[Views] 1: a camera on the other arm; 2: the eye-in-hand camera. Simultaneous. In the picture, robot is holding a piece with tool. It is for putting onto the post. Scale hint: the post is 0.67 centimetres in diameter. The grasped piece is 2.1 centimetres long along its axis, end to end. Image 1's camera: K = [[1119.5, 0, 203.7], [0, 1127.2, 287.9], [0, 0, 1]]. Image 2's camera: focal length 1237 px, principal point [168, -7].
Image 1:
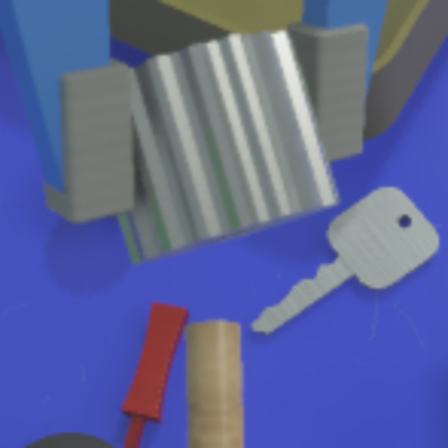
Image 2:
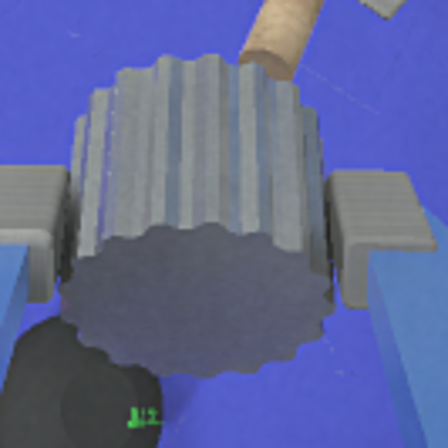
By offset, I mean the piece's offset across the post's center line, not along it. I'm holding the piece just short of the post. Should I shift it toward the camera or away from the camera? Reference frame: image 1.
I should shift it toward the camera.

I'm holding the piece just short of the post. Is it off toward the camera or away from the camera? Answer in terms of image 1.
It's off away from the camera.

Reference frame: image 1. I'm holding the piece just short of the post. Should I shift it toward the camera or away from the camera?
I should shift it toward the camera.

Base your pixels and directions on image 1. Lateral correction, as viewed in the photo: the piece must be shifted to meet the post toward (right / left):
Left

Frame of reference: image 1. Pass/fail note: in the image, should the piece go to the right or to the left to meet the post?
To the left

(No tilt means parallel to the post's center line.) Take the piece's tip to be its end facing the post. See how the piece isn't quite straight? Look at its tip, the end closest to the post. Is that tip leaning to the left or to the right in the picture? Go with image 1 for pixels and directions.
Right

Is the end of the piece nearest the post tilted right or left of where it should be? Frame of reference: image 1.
right

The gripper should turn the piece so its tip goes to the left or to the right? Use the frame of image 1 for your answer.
So the tip goes to the left.

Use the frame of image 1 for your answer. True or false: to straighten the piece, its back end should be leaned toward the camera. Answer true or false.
false

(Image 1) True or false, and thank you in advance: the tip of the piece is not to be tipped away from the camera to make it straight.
True

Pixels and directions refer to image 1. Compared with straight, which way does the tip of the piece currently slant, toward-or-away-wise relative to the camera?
Away from the camera
